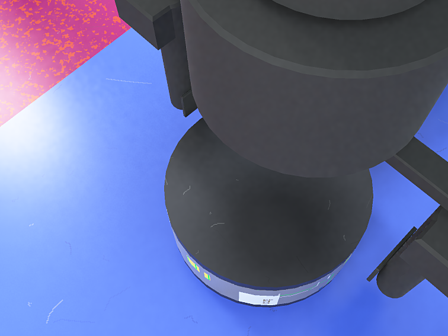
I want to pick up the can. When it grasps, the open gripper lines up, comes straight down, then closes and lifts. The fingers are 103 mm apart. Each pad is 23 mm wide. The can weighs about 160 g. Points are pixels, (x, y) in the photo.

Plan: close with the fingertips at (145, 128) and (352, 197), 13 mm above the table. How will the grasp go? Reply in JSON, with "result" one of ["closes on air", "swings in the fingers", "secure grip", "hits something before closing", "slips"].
{"result": "hits something before closing"}
